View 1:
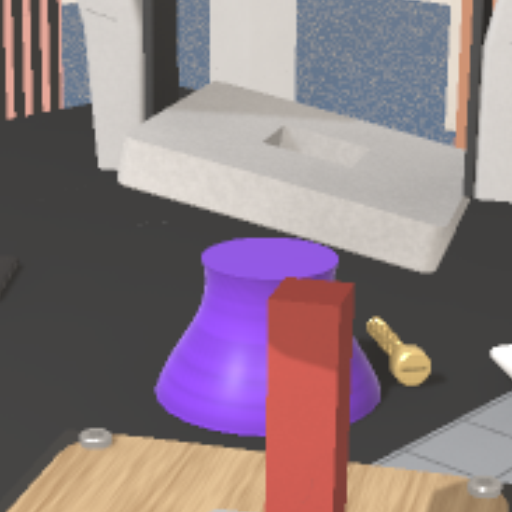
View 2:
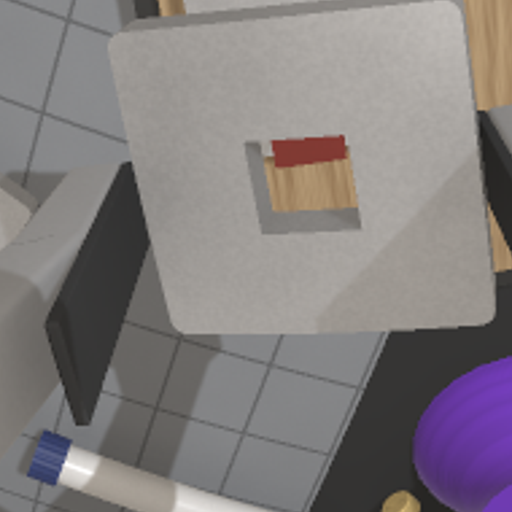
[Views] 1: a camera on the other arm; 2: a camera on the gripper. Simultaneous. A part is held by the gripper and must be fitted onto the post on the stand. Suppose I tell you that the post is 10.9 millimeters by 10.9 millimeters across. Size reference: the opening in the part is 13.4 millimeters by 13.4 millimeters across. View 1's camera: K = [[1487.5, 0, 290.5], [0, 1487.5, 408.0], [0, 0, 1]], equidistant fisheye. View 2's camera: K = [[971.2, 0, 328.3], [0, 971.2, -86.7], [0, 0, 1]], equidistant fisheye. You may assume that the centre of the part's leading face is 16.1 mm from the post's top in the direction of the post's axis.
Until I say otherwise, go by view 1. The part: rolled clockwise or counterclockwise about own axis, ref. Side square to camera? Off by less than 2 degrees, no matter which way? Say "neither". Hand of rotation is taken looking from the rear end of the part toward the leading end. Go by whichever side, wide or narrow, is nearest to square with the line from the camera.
clockwise

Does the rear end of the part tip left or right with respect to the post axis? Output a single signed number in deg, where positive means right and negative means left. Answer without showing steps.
12

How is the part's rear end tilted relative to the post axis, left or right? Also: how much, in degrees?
12 degrees right

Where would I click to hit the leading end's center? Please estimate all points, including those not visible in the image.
[307, 188]

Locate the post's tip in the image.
[311, 291]

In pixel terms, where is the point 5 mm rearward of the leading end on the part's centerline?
[314, 157]

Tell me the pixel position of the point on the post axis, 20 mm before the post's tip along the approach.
[315, 162]

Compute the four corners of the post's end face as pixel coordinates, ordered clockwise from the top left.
[285, 276], [354, 283], [339, 306], [267, 299]

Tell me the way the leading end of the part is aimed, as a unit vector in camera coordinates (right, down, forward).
[-0.22, 0.88, 0.42]

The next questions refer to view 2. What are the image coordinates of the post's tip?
[305, 130]

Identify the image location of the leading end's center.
[312, 165]

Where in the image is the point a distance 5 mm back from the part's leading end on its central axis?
[305, 180]

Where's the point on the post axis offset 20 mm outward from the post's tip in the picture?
[306, 181]

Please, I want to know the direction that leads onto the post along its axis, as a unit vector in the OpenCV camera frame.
[-0.03, -0.12, 0.99]

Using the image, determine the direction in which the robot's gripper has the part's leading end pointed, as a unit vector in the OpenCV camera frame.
[0.17, -0.16, 0.97]

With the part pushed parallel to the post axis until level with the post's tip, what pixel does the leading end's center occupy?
[311, 125]

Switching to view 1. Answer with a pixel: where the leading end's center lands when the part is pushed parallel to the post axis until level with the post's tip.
[304, 291]

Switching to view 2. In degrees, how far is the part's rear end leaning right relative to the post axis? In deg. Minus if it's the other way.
-11

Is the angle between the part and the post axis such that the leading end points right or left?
right
